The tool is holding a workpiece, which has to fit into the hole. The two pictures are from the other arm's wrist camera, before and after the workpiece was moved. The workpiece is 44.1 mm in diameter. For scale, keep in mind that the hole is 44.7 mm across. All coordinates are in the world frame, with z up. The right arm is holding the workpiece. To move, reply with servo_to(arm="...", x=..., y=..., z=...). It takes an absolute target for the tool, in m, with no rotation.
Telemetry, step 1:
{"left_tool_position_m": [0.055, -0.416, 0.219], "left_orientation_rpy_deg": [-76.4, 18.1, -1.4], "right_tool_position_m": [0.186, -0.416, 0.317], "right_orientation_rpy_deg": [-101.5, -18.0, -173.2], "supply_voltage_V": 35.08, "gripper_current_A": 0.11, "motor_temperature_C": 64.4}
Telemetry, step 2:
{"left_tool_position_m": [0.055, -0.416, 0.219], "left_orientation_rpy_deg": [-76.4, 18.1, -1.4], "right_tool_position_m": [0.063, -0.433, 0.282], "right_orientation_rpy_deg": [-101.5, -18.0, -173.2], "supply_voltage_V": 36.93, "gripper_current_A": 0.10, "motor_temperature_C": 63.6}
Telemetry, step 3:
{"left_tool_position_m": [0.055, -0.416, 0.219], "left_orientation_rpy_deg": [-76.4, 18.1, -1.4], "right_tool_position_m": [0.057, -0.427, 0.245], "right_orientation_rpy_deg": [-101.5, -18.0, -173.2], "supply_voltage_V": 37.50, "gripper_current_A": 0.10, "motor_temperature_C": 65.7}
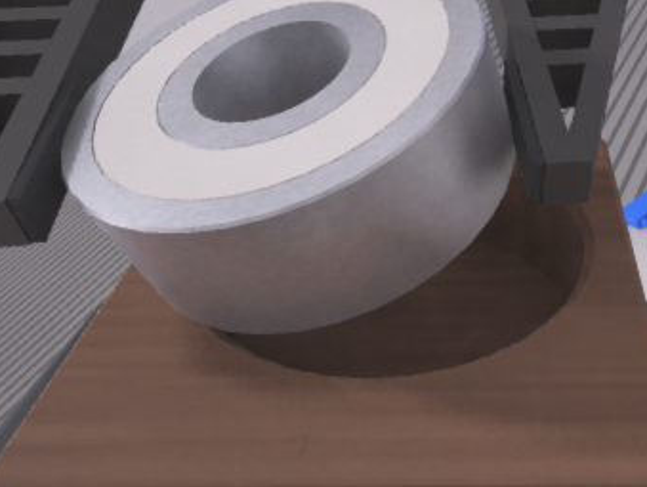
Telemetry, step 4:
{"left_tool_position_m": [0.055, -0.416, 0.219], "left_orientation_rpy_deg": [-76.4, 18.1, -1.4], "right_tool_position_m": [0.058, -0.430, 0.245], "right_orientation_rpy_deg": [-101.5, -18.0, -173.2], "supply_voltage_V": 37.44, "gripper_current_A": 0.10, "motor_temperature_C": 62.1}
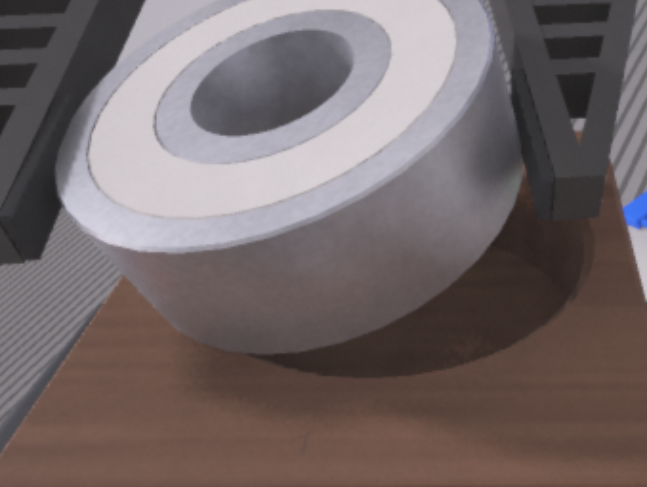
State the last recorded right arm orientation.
[-101.5, -18.0, -173.2]

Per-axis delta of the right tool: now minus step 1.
[-0.128, -0.014, -0.072]

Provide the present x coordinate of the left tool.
0.055 m

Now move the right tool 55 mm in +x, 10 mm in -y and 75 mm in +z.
servo_to(arm="right", x=0.113, y=-0.440, z=0.320)
